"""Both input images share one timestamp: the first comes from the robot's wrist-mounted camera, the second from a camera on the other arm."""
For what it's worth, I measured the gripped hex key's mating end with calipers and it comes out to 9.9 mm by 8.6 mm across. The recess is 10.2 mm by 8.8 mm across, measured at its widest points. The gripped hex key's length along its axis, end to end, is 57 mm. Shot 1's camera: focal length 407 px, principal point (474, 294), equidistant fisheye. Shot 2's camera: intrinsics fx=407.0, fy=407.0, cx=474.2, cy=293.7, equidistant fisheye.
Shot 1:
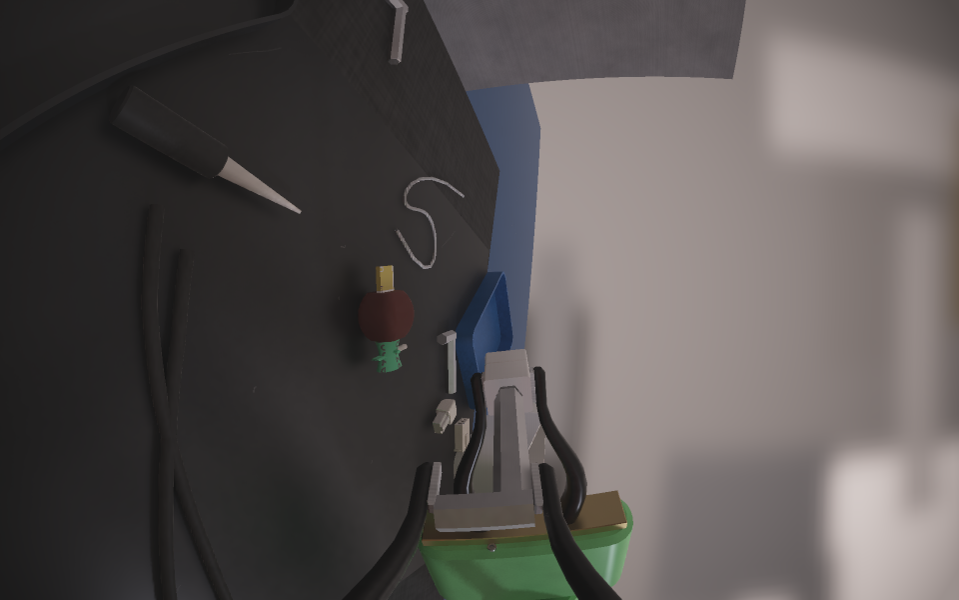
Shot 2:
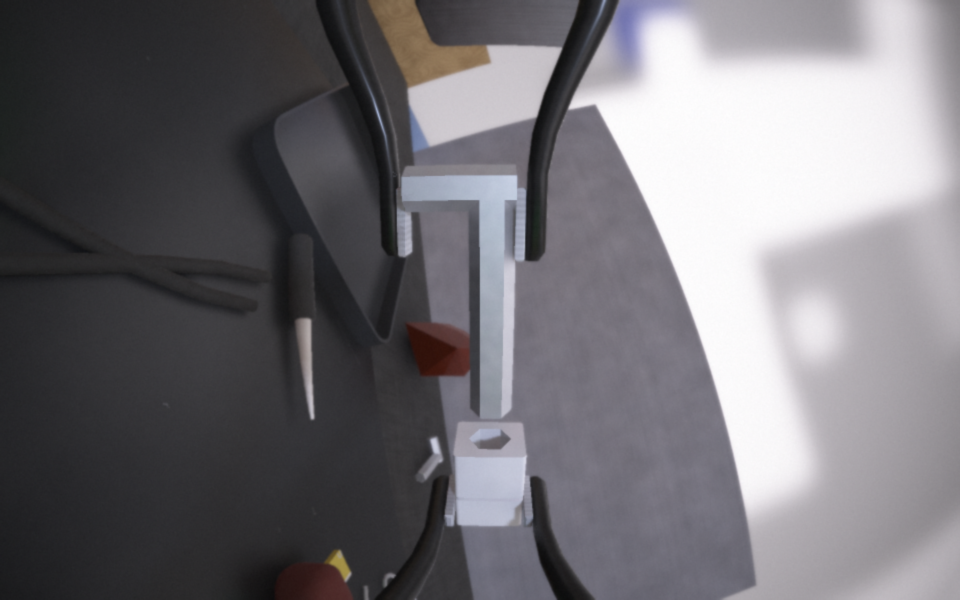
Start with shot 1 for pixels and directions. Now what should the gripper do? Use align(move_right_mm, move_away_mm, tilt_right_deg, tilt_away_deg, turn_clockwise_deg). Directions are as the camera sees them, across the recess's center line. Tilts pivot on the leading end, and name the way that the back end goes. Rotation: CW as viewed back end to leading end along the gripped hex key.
align(0.1, 3.1, 0, 0, 0)
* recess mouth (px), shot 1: (508, 396)
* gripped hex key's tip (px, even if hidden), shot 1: (508, 398)
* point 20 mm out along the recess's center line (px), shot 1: (510, 429)
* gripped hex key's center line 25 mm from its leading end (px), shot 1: (510, 442)
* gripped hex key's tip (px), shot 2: (490, 411)
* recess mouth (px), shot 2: (490, 438)
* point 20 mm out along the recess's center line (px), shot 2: (491, 364)
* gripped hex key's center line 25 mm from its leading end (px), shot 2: (491, 312)
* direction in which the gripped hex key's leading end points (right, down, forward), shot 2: [0.00, 0.97, 0.25]
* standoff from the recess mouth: 6.0 mm
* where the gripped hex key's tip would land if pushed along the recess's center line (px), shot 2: (490, 431)
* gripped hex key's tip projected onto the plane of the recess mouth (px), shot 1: (508, 389)
